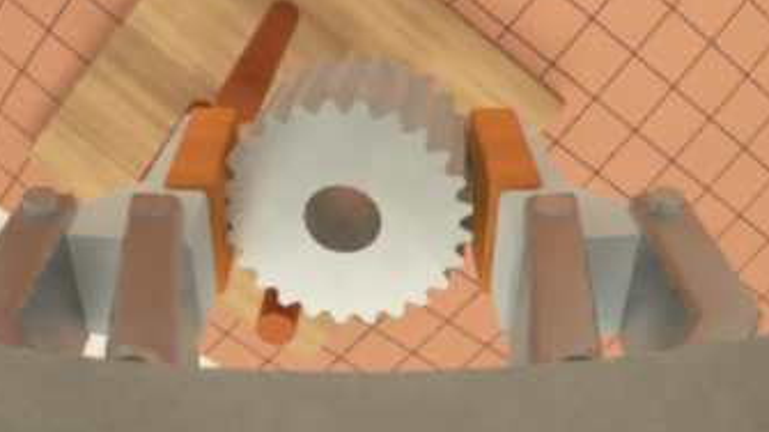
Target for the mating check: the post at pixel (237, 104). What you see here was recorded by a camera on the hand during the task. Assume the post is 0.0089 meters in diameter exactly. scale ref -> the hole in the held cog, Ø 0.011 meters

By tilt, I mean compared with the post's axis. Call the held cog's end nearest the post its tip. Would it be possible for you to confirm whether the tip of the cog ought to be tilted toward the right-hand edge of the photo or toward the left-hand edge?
It ought to be tilted toward the left-hand edge.

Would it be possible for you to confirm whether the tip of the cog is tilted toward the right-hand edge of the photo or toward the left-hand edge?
It is tilted toward the right-hand edge.

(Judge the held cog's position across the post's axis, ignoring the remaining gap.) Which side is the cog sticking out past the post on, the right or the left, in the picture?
right

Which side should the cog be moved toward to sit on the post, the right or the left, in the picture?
left

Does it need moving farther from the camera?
Yes.

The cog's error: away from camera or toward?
Toward the camera.

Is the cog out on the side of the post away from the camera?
No
